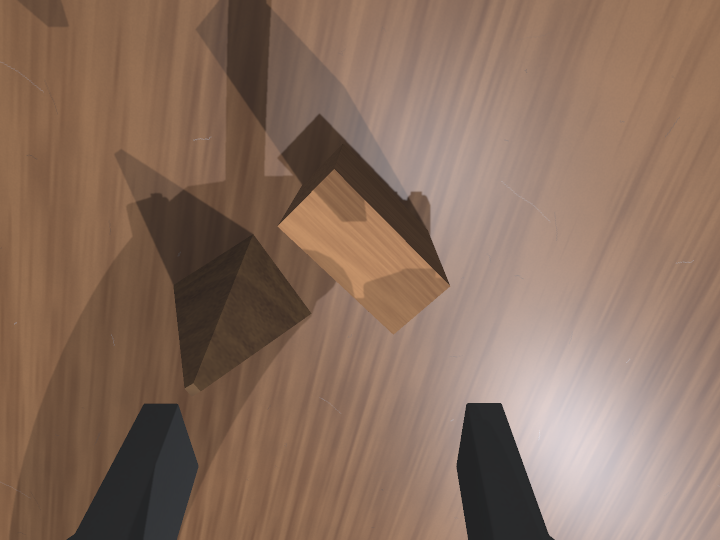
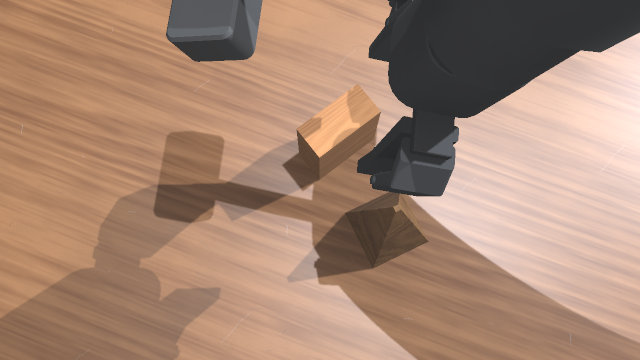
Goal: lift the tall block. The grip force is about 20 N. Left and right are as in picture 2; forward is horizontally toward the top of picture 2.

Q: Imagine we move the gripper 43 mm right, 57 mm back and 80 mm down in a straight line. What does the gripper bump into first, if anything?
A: Nothing
